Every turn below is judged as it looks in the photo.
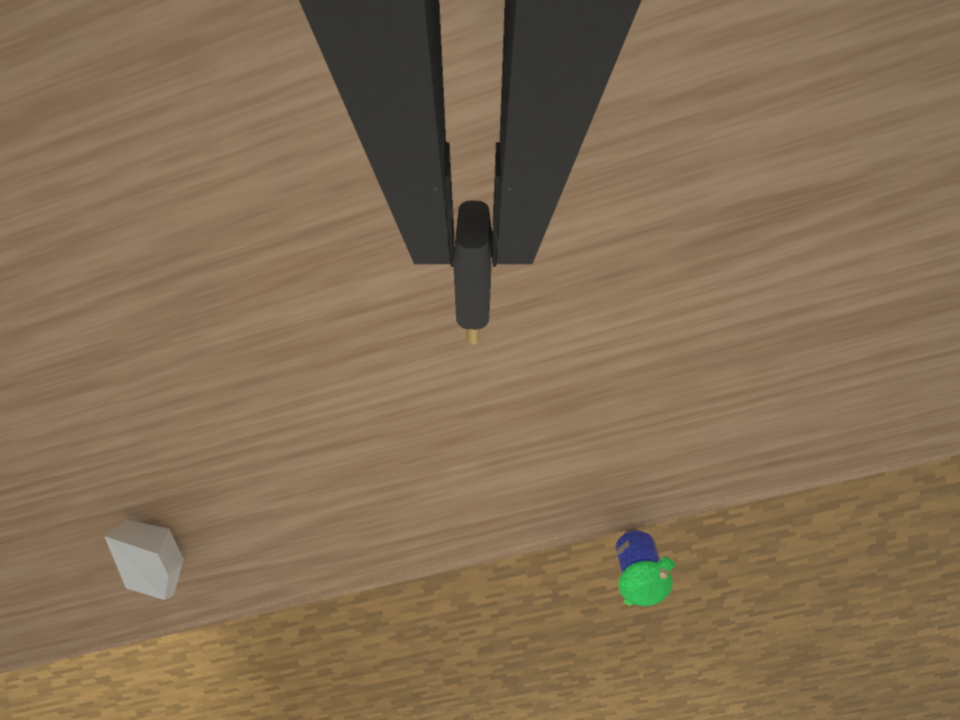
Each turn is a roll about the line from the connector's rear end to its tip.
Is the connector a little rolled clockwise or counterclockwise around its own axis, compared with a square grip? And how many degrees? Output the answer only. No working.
3° clockwise

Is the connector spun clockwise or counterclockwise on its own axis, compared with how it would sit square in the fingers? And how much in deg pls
3° clockwise

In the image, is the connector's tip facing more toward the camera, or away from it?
away
